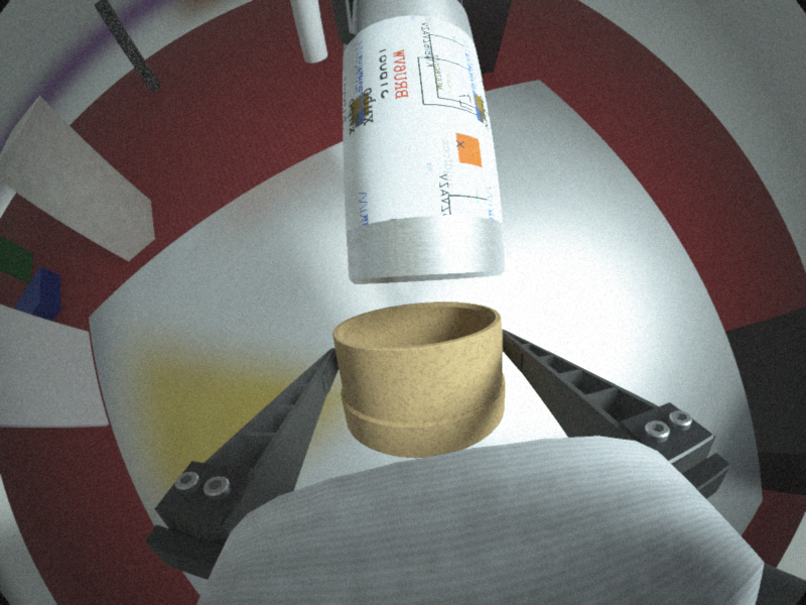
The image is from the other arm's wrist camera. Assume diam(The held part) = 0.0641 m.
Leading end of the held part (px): [427, 279]
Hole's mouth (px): [416, 319]
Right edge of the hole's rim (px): [489, 312]
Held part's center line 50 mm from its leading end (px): [419, 163]
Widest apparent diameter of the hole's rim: 149 px
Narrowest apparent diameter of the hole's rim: 39 px
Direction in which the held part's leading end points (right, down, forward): [0.06, 0.99, 0.09]
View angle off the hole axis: 76 degrees
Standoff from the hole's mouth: 18.3 mm
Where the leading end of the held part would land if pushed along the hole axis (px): [431, 321]
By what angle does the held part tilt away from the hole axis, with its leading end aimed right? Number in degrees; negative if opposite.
-2
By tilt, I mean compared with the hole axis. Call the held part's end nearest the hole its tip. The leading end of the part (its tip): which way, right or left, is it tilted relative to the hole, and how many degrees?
Left, 2°
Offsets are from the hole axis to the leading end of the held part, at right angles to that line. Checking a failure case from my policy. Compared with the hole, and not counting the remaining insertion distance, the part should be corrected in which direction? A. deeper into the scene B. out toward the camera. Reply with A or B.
A
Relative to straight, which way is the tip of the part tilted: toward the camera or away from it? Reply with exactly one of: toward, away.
toward
